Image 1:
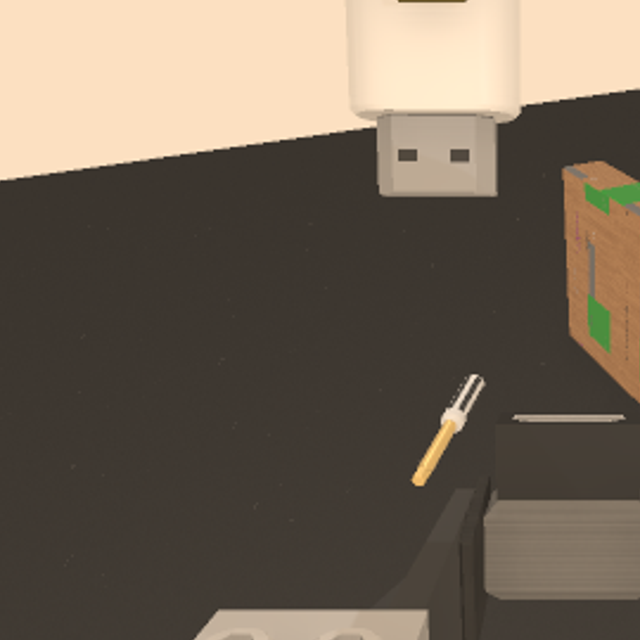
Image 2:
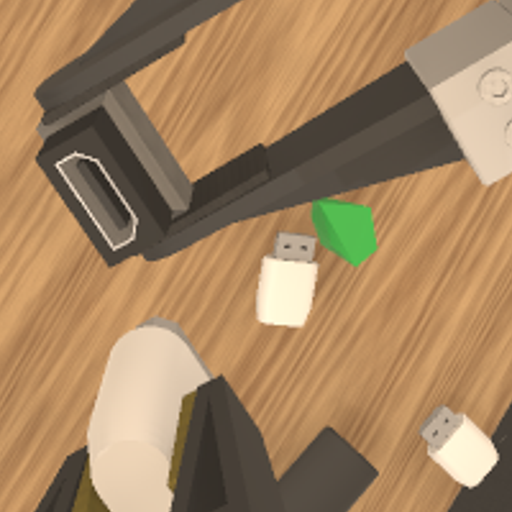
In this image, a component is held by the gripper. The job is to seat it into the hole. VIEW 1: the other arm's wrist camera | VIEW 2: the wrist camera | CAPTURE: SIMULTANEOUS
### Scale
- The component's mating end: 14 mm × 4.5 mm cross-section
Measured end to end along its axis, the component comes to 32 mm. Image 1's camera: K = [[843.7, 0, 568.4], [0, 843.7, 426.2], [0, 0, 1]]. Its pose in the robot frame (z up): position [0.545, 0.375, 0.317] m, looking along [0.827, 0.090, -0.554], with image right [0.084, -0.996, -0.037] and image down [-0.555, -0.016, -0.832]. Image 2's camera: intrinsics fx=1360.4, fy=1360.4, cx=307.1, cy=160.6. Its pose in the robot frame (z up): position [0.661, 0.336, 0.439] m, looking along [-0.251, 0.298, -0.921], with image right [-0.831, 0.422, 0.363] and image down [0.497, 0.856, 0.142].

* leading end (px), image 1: (437, 195)
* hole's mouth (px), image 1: (568, 418)
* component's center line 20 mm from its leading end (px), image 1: (433, 17)
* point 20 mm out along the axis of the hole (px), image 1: (568, 266)
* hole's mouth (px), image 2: (101, 198)
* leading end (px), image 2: (183, 361)
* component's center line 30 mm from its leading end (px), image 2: (157, 499)
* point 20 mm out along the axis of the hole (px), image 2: (78, 255)
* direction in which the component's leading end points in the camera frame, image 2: [0.00, -0.32, 0.95]
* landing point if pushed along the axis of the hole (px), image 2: (200, 267)
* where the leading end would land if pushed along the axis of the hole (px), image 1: (443, 426)

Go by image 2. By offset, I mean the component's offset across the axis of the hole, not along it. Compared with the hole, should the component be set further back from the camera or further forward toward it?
Further forward

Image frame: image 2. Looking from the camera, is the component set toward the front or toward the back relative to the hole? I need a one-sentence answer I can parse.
It is set toward the back.
